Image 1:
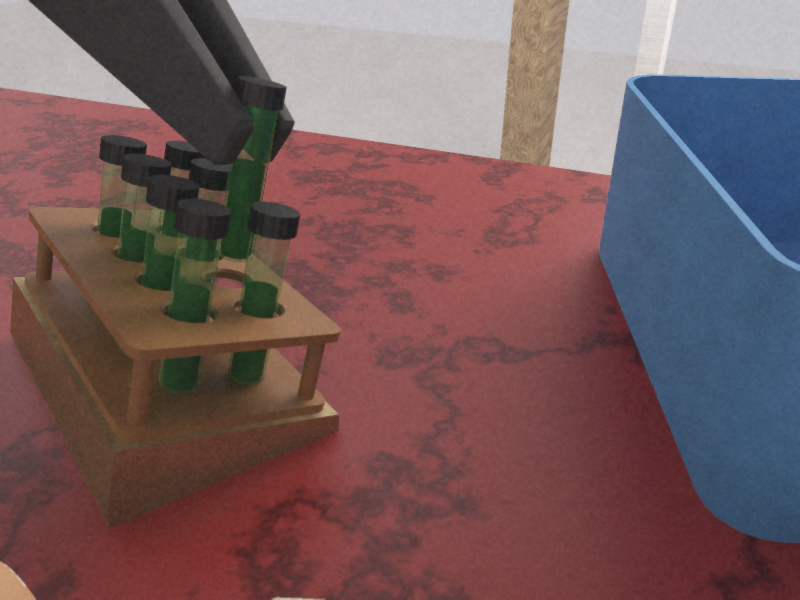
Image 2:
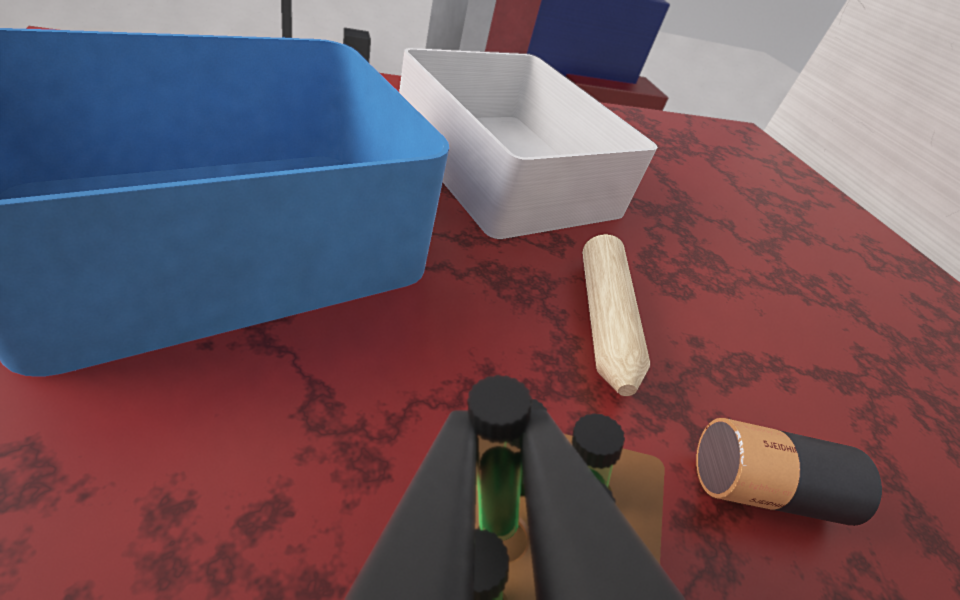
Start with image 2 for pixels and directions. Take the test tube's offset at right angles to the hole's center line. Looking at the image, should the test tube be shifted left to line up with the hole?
No
